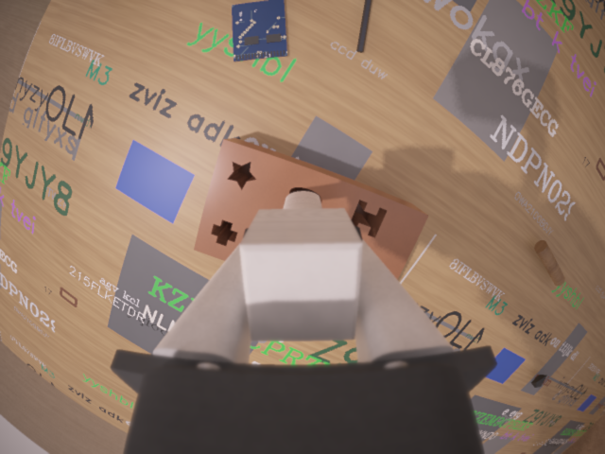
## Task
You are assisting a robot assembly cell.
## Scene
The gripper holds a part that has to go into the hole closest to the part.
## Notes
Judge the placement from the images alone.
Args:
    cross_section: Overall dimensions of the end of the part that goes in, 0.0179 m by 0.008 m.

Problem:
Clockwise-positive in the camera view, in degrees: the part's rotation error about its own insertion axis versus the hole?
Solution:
-21°
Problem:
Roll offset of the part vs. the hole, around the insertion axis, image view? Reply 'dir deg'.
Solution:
ccw 21
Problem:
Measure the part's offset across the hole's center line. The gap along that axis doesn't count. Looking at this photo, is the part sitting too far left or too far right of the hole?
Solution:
It's sitting too far left.
